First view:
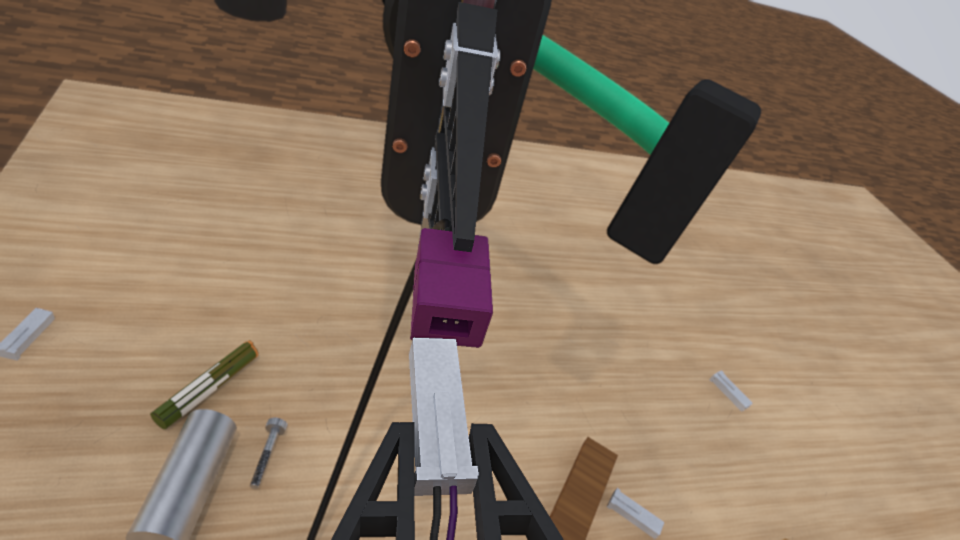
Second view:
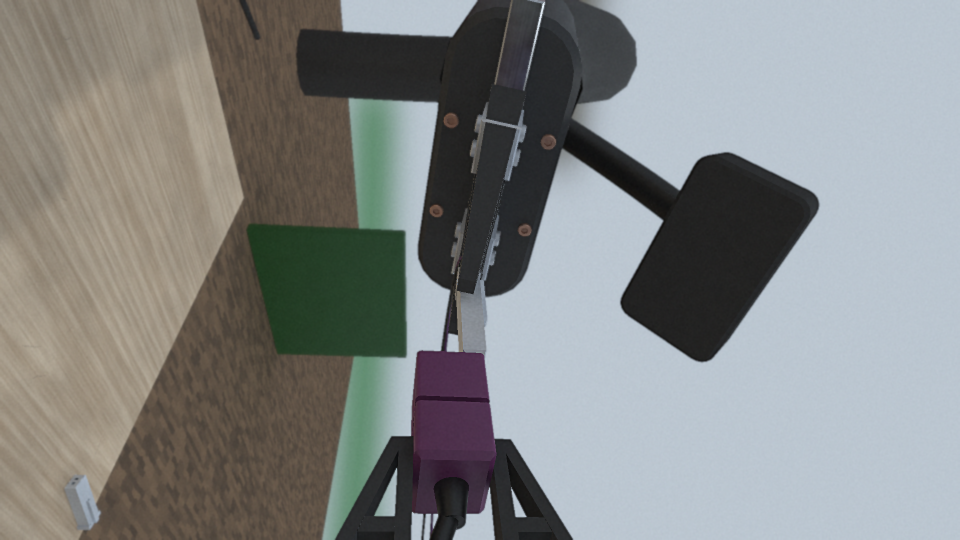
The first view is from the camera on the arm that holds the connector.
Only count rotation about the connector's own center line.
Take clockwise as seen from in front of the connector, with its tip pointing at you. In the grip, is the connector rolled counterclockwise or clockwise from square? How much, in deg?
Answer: counterclockwise, 4 degrees
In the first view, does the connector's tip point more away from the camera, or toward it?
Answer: away
